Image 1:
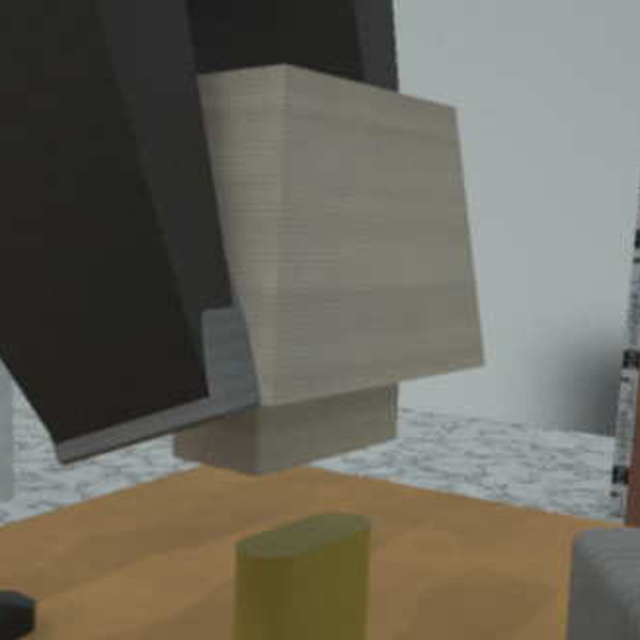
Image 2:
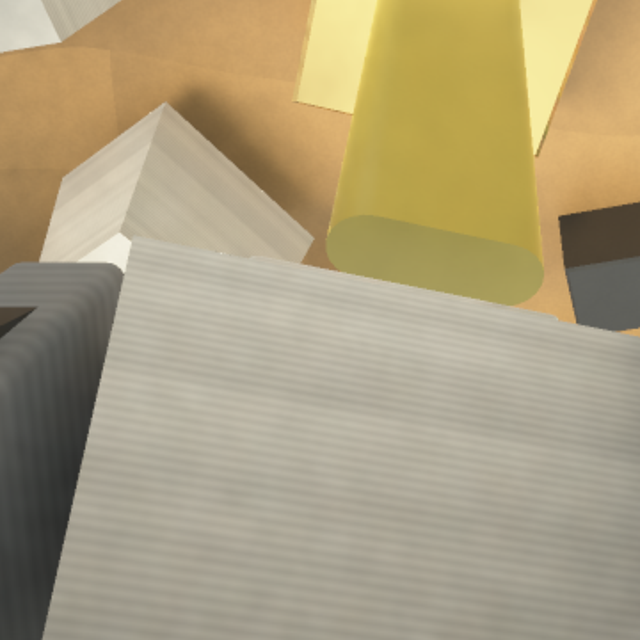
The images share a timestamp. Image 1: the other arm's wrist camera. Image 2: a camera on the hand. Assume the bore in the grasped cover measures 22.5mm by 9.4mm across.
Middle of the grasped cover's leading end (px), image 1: (290, 447)
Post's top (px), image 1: (306, 533)
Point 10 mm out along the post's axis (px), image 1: (310, 451)
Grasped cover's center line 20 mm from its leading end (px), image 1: (294, 272)
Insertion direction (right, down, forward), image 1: [-0.04, 0.99, 0.17]
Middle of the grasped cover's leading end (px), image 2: (392, 339)
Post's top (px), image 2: (436, 262)
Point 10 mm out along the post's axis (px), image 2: (431, 339)
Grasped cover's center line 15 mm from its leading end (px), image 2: (375, 492)
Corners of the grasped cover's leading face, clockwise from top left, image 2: (248, 251), (562, 314), (518, 416), (229, 363)
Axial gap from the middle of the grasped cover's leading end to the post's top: 11.0 mm
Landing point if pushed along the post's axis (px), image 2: (401, 254)
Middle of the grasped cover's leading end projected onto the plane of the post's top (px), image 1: (287, 539)
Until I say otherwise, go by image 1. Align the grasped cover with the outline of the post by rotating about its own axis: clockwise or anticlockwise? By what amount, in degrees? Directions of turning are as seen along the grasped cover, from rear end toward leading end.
0°
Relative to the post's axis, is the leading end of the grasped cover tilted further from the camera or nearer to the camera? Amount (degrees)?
0°
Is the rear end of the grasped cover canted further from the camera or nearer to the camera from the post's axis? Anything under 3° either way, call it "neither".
neither
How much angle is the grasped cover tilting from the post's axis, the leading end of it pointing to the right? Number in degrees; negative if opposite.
1
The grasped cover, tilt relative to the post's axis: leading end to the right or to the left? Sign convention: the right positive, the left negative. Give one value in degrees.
1
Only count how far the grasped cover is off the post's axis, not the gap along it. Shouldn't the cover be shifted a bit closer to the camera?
No
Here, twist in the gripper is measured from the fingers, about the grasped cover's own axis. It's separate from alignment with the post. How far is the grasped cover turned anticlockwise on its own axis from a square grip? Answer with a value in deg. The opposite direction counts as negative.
-15
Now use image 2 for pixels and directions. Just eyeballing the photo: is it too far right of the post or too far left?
It's too far left.
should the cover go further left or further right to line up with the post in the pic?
further right
